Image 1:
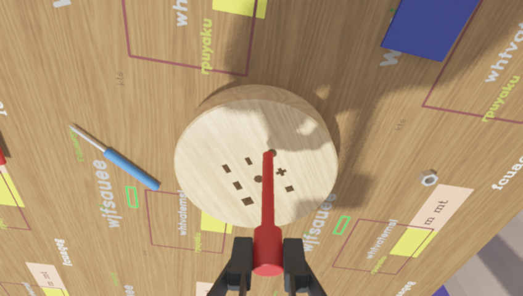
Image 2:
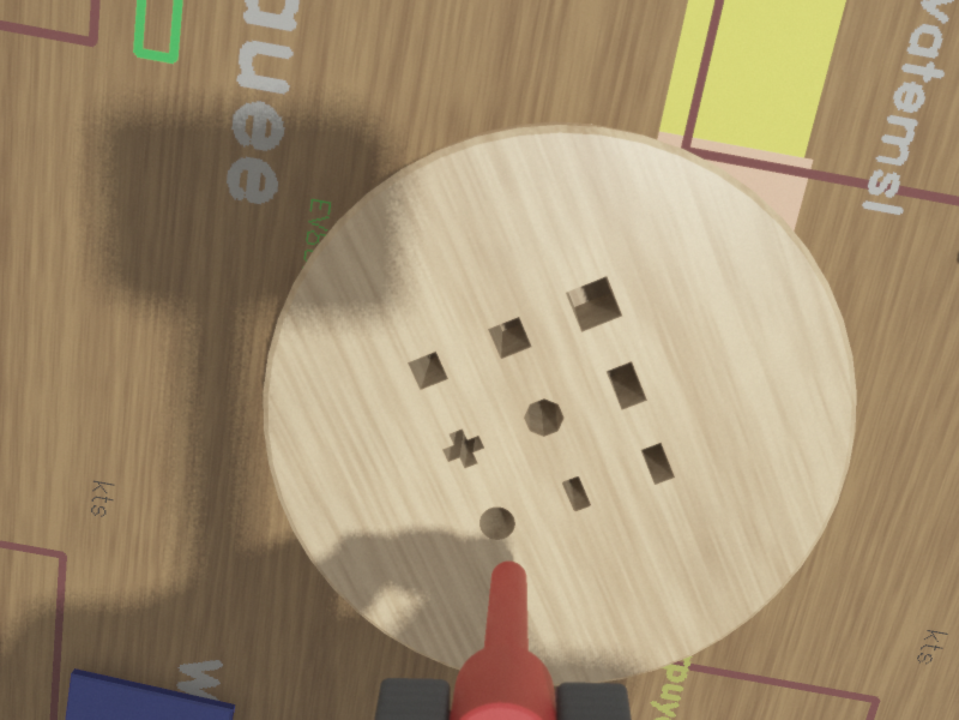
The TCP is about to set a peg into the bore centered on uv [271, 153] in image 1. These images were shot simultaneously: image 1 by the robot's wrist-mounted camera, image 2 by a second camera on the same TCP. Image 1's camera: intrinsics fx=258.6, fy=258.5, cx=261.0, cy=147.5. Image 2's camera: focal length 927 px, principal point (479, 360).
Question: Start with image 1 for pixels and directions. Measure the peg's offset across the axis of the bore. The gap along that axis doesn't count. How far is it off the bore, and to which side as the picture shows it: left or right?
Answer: 2.8 mm to the left
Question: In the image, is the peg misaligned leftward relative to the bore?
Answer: Yes
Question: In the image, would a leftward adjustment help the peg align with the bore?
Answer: No
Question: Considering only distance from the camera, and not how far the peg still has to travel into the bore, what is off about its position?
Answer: It is too close to the camera
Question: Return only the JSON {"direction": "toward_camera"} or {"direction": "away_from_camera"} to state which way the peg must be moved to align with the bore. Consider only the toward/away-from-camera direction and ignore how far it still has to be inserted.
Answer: {"direction": "away_from_camera"}
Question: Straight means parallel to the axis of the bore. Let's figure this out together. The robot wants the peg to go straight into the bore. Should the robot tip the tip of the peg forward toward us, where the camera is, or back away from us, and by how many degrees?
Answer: Back away from us, 11 degrees.
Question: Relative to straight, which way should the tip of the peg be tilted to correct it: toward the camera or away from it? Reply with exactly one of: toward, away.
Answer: away
